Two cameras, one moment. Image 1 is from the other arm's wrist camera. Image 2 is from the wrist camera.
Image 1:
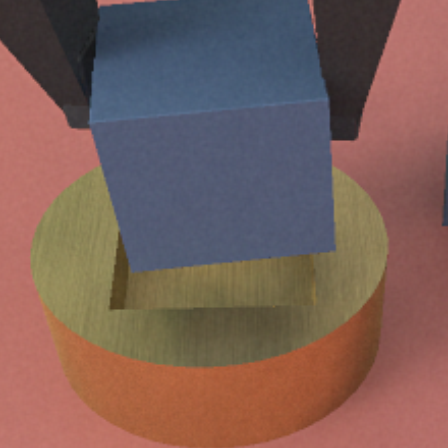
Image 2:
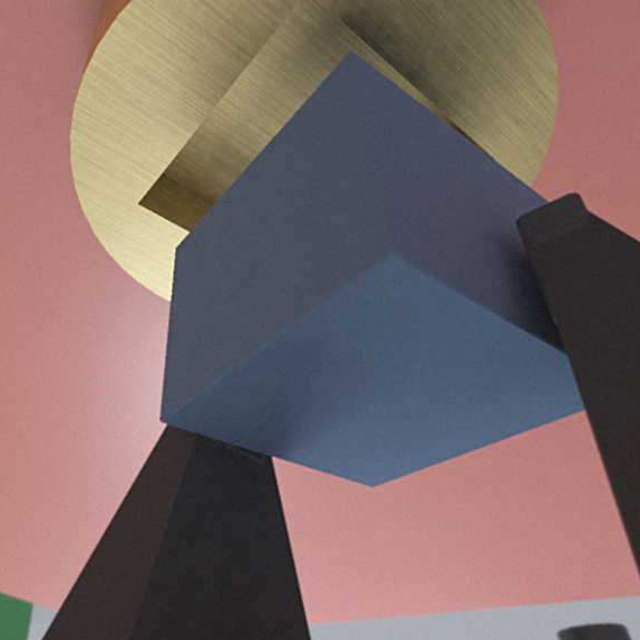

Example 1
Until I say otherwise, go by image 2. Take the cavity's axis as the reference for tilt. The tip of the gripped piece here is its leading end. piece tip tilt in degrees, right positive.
3
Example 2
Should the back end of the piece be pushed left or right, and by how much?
Right, 3°
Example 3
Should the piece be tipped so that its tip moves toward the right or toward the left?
Its tip should move toward the left.
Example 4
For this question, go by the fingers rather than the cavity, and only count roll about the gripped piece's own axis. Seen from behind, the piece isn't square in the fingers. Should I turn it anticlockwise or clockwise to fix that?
clockwise
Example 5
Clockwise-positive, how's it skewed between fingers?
-14°
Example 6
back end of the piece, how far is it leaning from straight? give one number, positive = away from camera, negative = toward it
+2°
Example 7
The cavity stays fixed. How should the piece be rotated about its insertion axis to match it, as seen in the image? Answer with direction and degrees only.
clockwise 3 degrees
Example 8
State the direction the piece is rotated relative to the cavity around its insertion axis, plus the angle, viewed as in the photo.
counterclockwise, 3°
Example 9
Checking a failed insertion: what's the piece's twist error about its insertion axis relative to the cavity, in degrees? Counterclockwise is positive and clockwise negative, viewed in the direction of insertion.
3°
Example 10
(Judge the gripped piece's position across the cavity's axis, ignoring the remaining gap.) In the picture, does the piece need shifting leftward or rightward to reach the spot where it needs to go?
It needs shifting leftward.
